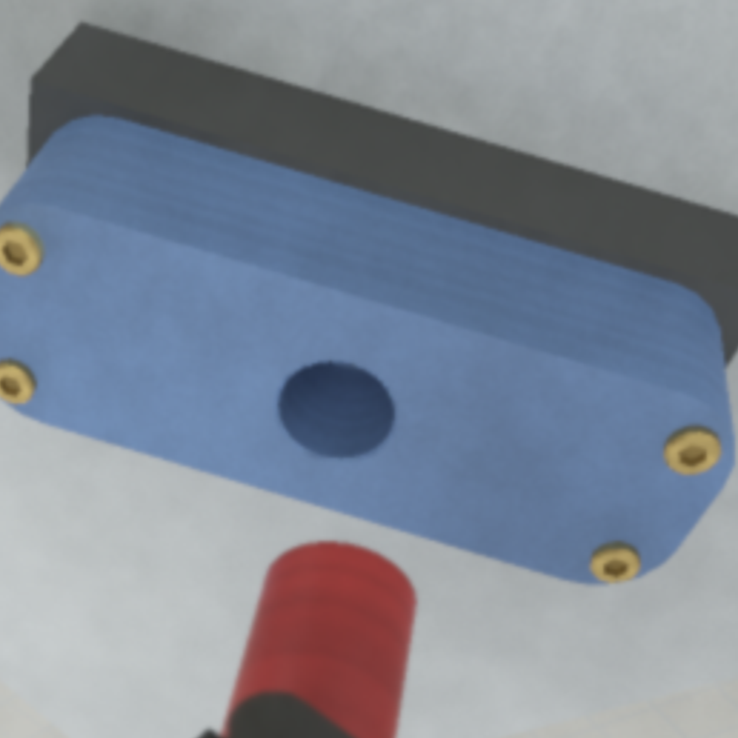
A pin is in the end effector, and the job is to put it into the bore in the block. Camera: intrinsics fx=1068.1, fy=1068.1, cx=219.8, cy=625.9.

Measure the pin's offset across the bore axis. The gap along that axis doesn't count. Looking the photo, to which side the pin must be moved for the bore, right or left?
Left

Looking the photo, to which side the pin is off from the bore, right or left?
Right

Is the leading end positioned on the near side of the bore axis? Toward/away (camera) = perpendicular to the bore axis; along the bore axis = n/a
Yes

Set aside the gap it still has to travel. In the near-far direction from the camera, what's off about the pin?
It's too near the camera.

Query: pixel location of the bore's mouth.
[335, 413]

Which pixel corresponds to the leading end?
[341, 585]

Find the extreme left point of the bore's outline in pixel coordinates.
[277, 400]

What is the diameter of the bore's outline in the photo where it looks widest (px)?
118 px

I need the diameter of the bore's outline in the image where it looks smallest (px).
96 px

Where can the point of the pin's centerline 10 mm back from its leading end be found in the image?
[318, 692]

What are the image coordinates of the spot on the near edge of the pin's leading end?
[353, 543]

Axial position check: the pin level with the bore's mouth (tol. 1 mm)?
No

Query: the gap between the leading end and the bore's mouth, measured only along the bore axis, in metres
0.0414 m

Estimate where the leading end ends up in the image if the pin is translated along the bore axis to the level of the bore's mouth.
[406, 290]

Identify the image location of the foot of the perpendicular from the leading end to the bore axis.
[257, 703]

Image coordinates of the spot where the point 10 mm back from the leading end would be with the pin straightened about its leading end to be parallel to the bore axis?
[318, 690]

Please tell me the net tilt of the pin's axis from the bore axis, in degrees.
2 degrees
